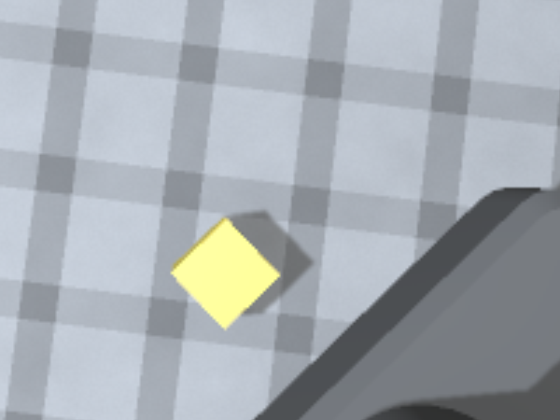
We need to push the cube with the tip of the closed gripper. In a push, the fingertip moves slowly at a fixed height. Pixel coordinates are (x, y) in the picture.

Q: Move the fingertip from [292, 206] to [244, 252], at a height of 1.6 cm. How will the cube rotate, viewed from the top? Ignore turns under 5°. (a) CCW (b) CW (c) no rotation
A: c
